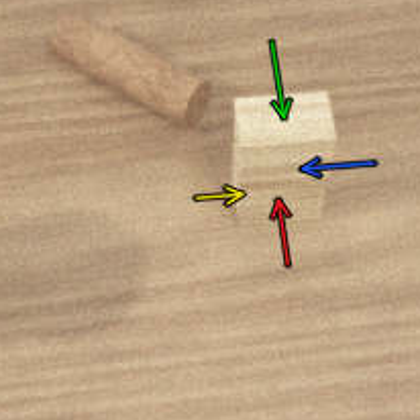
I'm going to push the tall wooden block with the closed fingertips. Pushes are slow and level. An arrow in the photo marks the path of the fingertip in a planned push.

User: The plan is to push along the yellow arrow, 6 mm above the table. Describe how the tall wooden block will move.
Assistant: It slides along with almost no turn.
